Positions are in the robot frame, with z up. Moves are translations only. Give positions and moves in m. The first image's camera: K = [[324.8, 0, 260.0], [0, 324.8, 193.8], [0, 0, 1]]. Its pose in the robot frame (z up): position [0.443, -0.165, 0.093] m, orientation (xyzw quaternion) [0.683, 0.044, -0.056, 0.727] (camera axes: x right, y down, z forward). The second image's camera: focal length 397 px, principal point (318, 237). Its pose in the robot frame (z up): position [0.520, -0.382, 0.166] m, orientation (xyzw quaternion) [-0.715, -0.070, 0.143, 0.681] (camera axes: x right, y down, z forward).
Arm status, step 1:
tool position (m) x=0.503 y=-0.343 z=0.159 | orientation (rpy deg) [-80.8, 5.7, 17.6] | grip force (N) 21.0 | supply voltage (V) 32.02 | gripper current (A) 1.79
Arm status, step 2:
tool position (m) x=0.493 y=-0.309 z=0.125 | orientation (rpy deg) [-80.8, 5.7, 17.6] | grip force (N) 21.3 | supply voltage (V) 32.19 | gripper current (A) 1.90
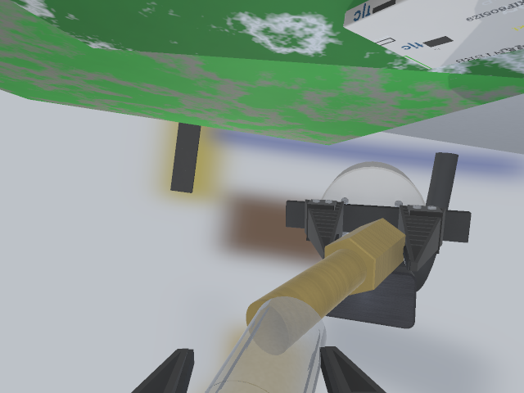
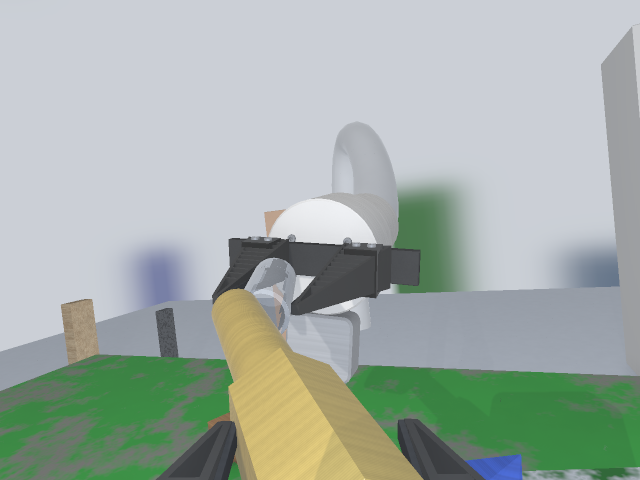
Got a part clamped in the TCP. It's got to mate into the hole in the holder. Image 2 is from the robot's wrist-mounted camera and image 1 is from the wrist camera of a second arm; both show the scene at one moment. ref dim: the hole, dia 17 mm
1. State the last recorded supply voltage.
32.19 V
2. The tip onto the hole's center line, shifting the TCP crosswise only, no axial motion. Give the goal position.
x=0.500 y=-0.306 z=0.121
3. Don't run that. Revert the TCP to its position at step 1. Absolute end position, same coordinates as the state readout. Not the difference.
x=0.503 y=-0.343 z=0.159
